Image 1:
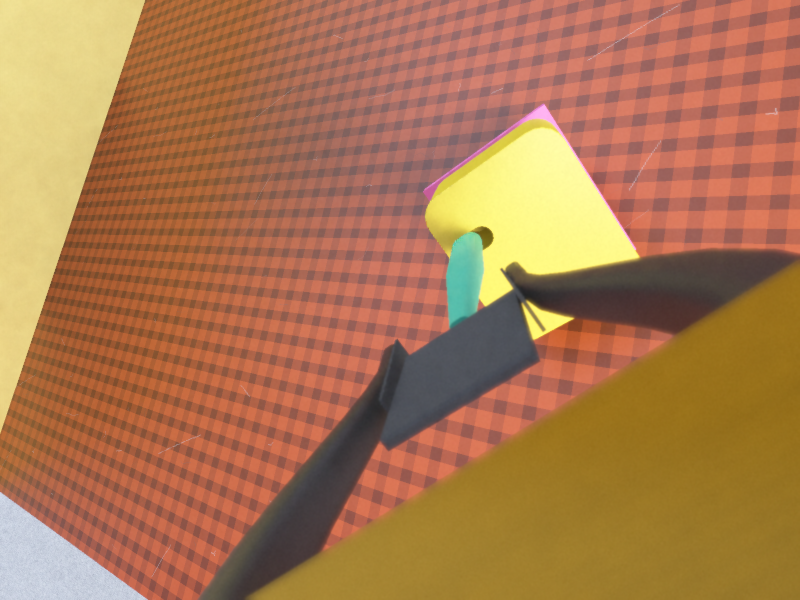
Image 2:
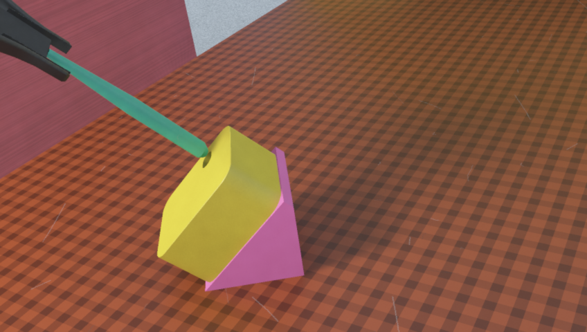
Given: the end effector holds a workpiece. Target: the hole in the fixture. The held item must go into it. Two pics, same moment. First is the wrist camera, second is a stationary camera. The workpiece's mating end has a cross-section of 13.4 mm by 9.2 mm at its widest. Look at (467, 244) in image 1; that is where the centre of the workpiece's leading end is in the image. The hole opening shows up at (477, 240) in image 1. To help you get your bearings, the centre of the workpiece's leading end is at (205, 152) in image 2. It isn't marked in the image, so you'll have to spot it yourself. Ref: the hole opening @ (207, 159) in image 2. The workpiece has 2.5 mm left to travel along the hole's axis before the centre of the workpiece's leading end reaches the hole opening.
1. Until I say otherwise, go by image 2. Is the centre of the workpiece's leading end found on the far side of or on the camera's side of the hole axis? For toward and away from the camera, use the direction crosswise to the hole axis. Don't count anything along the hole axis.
far side

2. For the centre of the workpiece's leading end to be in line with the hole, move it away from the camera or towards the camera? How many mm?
3.0 mm towards

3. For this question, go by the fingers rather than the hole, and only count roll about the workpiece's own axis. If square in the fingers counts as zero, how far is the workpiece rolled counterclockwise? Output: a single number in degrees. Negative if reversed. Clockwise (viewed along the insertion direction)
0

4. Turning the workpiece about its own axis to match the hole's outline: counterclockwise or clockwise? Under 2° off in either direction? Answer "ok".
ok

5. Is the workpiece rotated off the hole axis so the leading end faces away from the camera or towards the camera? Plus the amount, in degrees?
8° away

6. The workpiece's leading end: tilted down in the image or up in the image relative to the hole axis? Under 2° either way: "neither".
neither
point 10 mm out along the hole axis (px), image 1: (476, 247)
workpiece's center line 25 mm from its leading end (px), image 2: (174, 133)
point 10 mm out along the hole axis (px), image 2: (194, 152)
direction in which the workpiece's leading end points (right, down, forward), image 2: [0.71, 0.49, 0.50]
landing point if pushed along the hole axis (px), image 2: (208, 154)
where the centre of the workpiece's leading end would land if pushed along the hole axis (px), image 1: (467, 242)

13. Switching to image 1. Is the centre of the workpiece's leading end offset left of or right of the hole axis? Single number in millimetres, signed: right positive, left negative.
-4.2

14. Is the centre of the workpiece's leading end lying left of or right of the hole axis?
left

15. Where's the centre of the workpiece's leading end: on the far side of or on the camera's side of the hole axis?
far side

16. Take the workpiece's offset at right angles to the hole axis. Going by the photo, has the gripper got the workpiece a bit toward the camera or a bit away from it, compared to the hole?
A bit away from the camera, 1.7 mm.
